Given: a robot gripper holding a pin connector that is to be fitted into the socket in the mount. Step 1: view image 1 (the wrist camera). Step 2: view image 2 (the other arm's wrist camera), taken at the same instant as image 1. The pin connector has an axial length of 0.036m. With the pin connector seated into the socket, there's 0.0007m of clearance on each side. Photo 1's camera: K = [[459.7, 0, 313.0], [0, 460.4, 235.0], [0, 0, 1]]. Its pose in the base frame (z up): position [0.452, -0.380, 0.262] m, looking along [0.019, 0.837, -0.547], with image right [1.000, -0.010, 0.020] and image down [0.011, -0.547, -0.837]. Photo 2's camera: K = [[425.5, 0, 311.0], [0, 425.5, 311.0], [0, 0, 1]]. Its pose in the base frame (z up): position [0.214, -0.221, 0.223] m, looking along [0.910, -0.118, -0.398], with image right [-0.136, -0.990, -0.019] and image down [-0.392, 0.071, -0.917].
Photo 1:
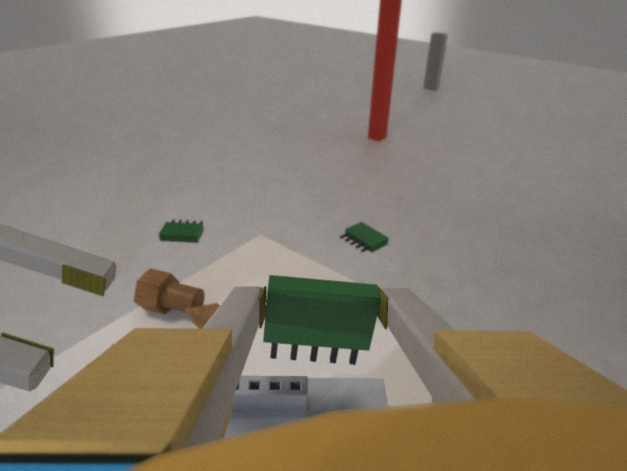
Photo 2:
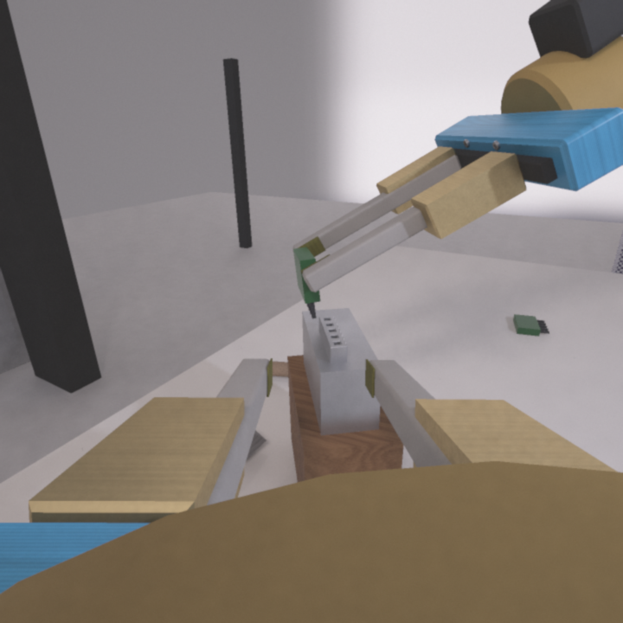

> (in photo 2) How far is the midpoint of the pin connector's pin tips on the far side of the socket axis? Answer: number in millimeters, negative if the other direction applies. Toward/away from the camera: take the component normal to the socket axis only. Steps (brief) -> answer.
Photo 2: leading end at (310, 309), socket at (331, 330)
Photo 1: leading end at (313, 359), socket at (254, 384)
Let g be the gap along the axis, d the offset away from photo 2's camera, and s the offset to the right in photo 2
s ≈ -12.7 mm
In photo 2 it looks 12.7 mm out along the axis: 0.9 g + 0.44 d + 0.01 s = 12.7
In photo 1 it looks 24.1 mm across the axis (right is positive): 0.95 d - 0.31 s = 24.1
Solving: g = 3.9 mm, d = 21.2 mm
So: 21.2
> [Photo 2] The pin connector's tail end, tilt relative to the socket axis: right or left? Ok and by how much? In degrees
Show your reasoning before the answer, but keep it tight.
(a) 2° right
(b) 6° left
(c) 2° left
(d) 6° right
Leading end at (310, 309)
30 mm back along its center line: (304, 262)
If it were straight, that would be at (309, 263)
The difference has a component of 5.0 px left
At about 1.67 px/mm, that's 5.0 / 1.67 = 3.0 mm
Its tail end leans asin(3.0 / 30) = 6° that way, so its leading end points right
So: b
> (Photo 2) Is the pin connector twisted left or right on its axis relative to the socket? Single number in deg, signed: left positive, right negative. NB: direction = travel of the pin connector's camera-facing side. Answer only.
0
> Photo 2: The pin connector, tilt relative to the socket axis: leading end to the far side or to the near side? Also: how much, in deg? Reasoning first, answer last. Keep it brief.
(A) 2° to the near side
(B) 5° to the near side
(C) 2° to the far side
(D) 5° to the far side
If it were straight, the pin connector would be seen about 67° from end-on
It's seen about 72° from end-on
Its tail end leans 72 - 67 = 5° to the far side, so its leading end points to the near side
So: B
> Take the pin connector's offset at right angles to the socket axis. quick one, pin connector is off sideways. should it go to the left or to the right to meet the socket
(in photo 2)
to the right
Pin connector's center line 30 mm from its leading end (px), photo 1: (322, 299)
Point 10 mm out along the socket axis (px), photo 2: (331, 314)
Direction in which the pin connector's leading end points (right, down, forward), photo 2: [0.12, 0.94, 0.32]
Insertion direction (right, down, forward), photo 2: [0.02, 0.92, 0.40]
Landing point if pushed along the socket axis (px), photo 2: (310, 315)
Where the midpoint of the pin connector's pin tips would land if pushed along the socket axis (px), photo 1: (312, 366)
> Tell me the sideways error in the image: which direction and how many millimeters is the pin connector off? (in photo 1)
Right, 23.4 mm
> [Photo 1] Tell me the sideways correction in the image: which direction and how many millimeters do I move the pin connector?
Left, 23.4 mm
